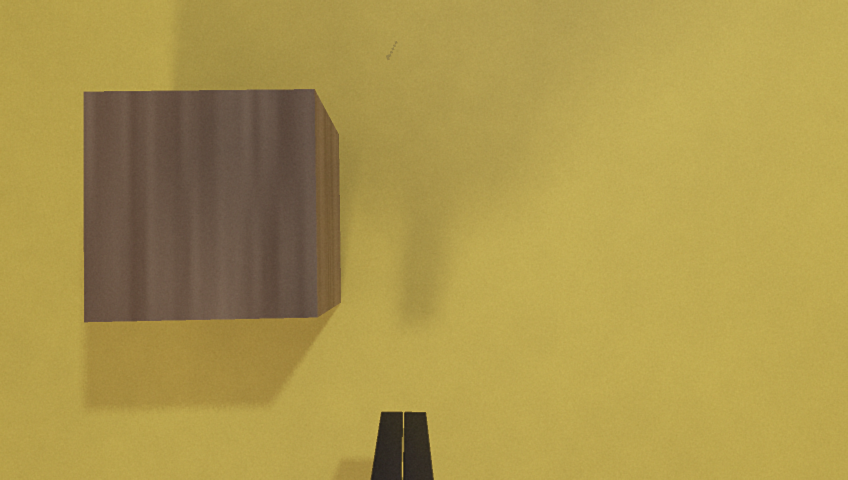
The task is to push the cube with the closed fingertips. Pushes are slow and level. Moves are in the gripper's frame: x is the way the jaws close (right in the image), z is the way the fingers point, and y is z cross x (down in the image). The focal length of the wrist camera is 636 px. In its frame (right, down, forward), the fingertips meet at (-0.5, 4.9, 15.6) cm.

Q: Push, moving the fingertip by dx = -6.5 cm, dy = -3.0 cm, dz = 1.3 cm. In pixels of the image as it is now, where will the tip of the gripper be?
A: (138, 301)

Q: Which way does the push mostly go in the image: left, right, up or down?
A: left

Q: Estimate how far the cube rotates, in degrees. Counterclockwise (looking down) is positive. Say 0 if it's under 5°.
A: -19
